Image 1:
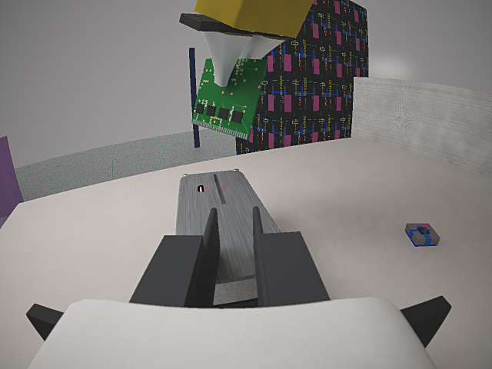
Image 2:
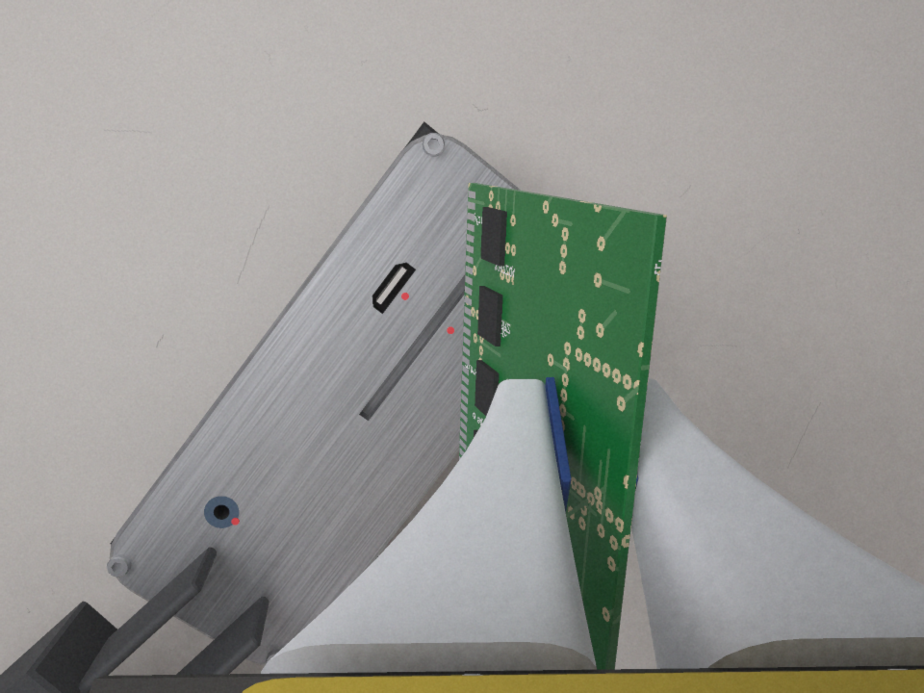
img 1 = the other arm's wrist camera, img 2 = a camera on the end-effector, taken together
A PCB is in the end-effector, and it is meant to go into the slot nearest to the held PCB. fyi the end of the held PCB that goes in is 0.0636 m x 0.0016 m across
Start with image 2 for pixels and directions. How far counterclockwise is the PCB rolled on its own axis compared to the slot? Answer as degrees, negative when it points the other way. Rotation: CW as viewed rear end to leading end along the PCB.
38

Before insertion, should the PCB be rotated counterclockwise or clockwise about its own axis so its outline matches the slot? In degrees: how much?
38 degrees clockwise

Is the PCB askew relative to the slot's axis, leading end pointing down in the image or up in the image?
up

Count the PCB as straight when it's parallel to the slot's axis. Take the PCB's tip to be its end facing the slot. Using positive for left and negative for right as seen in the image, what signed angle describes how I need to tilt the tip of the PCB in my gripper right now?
-14°
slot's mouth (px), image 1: (218, 186)
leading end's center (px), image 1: (216, 130)
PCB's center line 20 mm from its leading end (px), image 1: (222, 105)
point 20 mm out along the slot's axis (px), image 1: (217, 163)
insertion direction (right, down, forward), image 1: [0.02, 0.93, 0.38]
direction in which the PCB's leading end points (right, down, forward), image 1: [-0.23, 0.93, 0.27]
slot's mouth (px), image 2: (437, 320)
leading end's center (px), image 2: (466, 346)
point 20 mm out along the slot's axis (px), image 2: (444, 330)
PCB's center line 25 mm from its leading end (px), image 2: (519, 387)
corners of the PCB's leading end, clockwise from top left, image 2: (467, 188), (475, 188), (464, 484), (457, 486)
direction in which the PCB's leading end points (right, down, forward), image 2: [-0.36, -0.28, 0.89]
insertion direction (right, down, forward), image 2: [-0.13, -0.16, 0.98]
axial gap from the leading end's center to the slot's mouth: 46.2 mm
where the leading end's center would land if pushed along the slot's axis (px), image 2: (443, 320)
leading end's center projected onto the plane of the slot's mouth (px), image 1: (220, 186)
